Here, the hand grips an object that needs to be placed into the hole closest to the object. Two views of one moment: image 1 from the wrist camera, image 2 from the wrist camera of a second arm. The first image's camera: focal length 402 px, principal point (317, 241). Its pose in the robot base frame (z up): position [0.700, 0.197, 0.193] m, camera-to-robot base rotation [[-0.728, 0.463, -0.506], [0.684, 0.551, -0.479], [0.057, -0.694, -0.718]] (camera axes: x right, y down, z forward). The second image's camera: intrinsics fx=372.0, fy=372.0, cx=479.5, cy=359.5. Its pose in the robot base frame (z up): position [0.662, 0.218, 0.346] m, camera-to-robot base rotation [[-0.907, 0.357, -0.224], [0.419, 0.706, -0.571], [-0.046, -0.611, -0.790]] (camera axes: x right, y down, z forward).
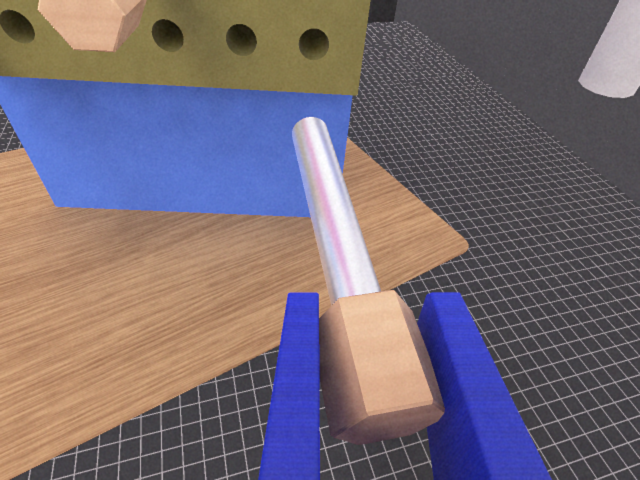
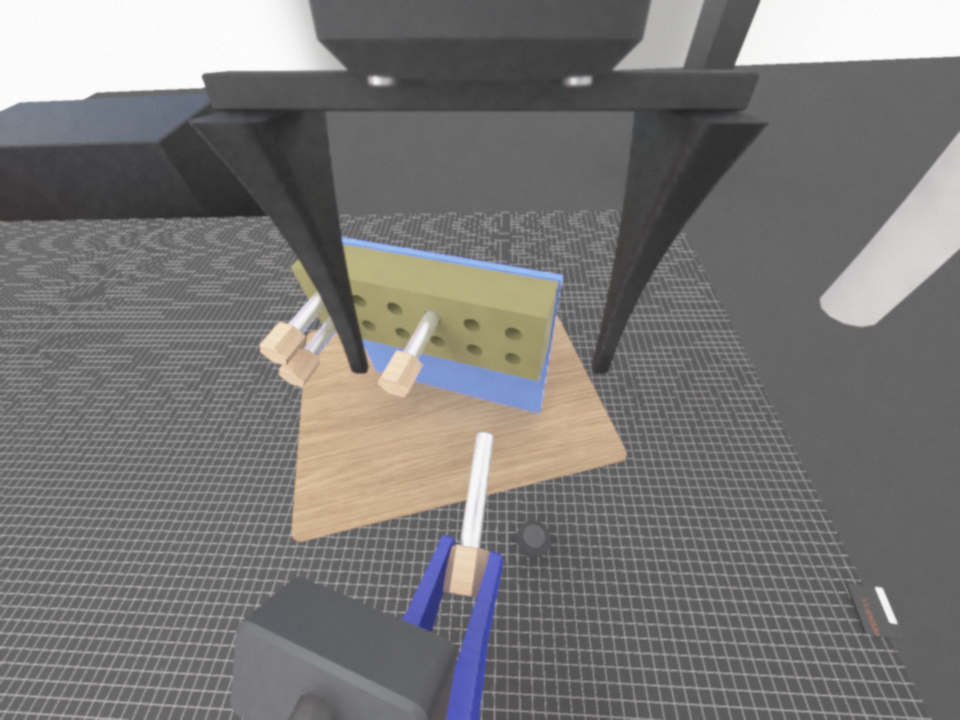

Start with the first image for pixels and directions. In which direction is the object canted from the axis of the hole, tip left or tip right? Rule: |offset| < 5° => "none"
Left

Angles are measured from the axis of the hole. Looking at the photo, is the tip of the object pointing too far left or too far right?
It's pointing too far left.

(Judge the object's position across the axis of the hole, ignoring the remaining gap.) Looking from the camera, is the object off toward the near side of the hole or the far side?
Far side

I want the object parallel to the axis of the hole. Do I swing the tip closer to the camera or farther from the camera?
Farther

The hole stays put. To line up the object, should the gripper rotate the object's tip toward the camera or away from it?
Rotate the tip 4° away from the camera.

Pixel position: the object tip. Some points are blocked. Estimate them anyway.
(309, 131)

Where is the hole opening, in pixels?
(313, 44)

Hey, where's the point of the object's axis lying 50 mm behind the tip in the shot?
(344, 255)

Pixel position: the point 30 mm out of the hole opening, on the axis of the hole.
(313, 75)

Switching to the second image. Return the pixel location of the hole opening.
(512, 358)

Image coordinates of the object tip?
(485, 435)

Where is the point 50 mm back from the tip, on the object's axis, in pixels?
(473, 516)

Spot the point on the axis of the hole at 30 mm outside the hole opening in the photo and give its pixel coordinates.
(501, 391)

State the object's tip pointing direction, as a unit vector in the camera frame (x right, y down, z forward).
[0.14, -0.82, 0.55]

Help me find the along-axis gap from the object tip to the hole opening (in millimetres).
63.0 mm

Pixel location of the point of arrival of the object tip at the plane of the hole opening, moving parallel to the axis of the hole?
(511, 360)

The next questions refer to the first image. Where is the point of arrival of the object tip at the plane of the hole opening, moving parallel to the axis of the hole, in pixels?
(311, 52)

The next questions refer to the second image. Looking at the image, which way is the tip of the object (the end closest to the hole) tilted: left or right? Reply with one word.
left

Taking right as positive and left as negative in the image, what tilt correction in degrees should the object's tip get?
11°
